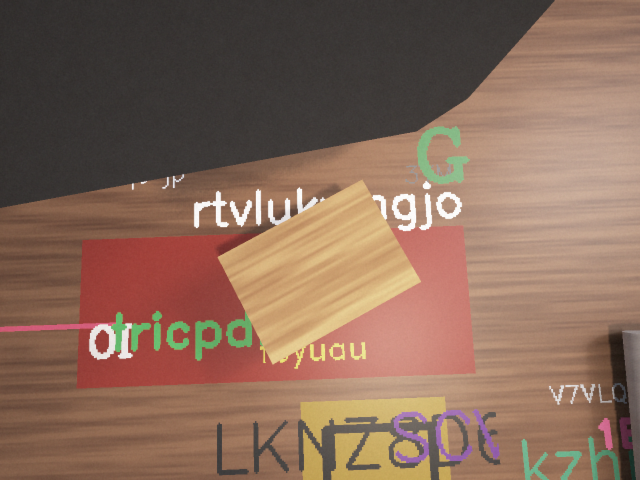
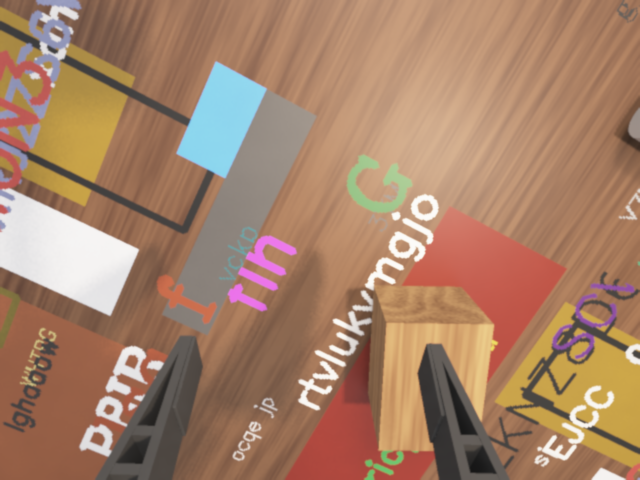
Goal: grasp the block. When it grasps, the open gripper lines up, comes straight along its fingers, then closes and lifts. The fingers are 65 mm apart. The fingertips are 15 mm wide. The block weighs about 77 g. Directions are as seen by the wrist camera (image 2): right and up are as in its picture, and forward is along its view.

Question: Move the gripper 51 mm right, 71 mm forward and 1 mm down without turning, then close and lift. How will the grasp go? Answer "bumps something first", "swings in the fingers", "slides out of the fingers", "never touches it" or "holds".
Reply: holds

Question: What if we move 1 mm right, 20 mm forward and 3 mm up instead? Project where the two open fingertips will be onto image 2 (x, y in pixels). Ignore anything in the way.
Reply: (218, 328) and (410, 334)

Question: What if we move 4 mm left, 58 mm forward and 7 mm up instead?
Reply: (228, 299) and (381, 304)

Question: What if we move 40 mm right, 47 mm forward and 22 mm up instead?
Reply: (331, 265) and (493, 271)

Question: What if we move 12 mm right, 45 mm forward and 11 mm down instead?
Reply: (260, 350) and (424, 355)

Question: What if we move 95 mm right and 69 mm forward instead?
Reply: (453, 312) and (596, 317)

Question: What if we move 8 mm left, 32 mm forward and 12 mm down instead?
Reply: (201, 362) and (378, 368)

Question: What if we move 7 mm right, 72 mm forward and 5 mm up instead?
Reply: (258, 300) and (400, 305)
